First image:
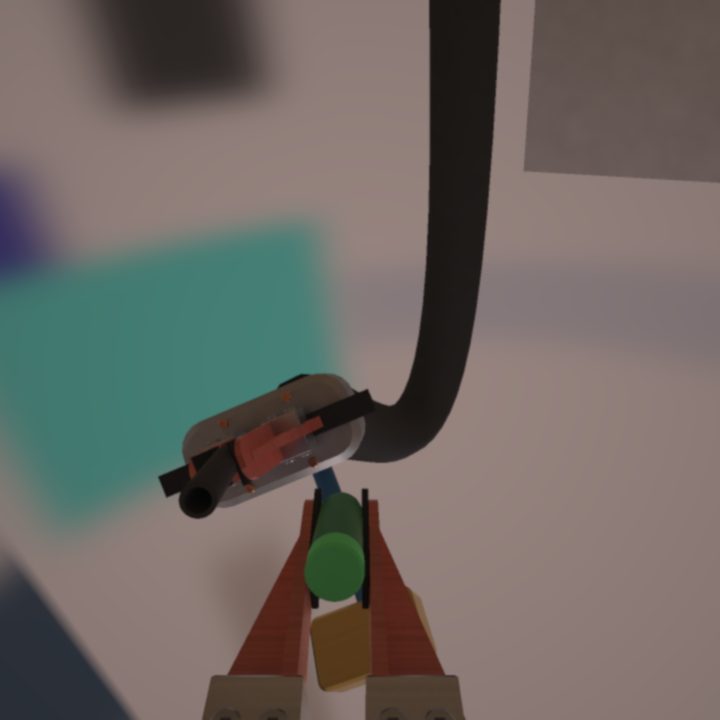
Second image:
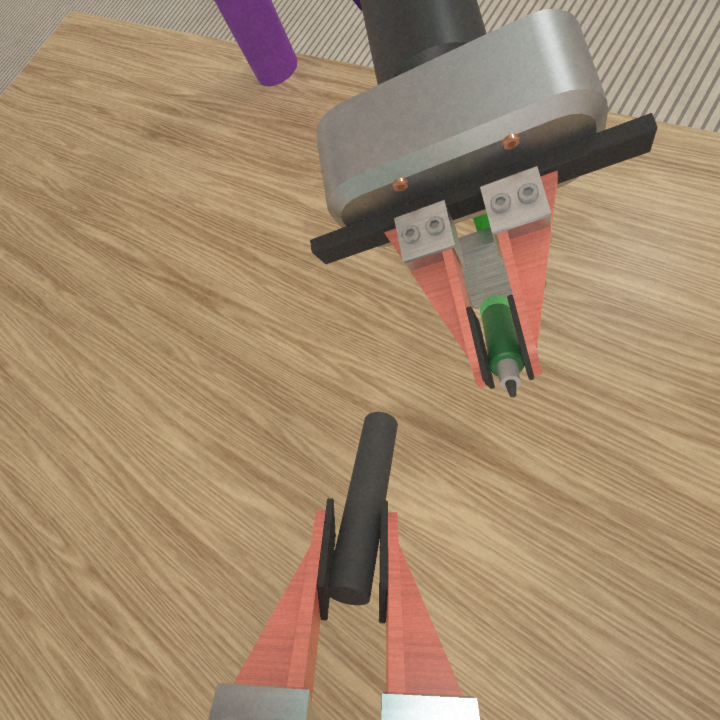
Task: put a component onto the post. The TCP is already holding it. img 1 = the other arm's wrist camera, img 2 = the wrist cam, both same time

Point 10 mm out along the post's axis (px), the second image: x=518, y=420
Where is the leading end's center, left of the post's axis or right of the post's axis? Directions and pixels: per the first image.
Left
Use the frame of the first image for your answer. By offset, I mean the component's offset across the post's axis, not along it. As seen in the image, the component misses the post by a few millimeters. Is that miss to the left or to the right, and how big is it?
To the left, 41 mm
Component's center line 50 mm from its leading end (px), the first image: x=229, y=457
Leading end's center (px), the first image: x=198, y=500
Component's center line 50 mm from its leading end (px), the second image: x=350, y=581
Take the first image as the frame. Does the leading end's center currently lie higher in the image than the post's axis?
No
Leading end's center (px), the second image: x=381, y=422
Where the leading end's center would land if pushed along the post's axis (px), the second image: x=381, y=420
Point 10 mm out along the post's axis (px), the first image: x=344, y=487
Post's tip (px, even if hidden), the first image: x=342, y=497
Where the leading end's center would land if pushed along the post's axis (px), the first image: x=197, y=501
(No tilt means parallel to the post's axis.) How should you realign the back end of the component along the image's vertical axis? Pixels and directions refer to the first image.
Tilt it down
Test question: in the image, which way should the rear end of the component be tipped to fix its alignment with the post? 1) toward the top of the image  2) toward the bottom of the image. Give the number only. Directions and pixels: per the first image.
2
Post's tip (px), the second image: x=513, y=395
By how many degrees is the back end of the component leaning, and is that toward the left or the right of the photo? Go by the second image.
5°, toward the left.
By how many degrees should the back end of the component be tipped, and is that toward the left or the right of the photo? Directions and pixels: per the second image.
5°, toward the right.
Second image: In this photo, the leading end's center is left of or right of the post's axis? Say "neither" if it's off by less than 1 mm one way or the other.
Left
